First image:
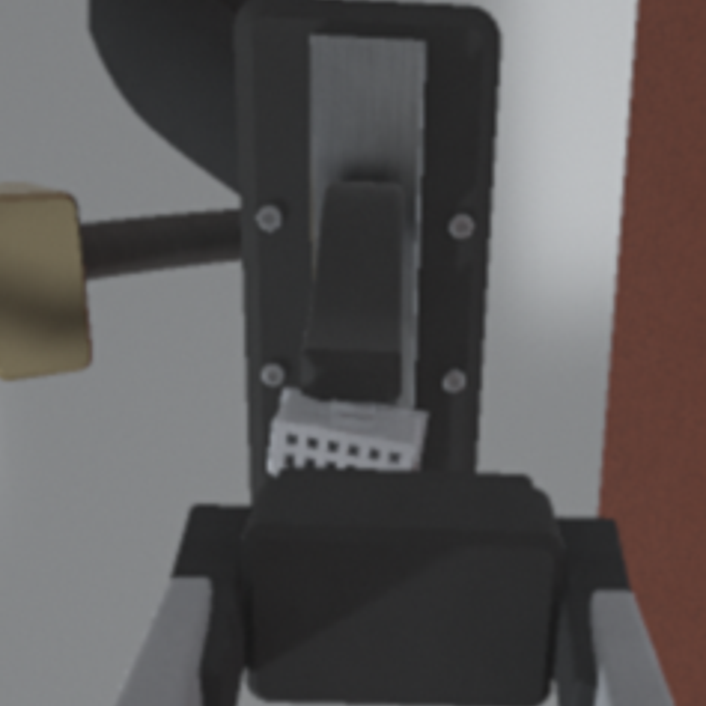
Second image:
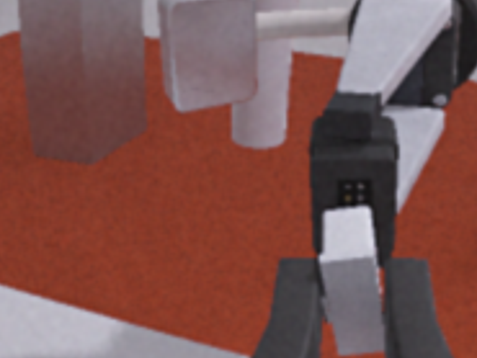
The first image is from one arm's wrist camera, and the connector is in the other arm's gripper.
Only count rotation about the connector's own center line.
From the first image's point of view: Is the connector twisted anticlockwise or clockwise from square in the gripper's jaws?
clockwise

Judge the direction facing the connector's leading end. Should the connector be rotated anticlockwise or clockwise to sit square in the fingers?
anticlockwise
